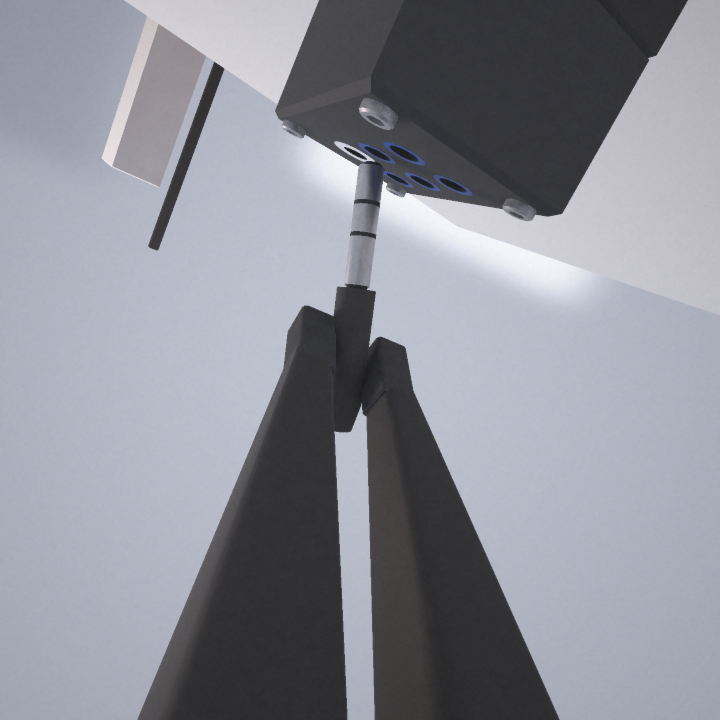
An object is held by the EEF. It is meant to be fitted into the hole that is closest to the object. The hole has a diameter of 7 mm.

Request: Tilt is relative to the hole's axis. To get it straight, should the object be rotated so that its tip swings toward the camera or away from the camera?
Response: Toward the camera
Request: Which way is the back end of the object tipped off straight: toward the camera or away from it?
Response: The back end is tipped toward the camera.
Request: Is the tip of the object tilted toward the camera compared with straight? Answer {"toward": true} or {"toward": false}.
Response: {"toward": false}
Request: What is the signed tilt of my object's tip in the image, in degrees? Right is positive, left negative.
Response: -18°
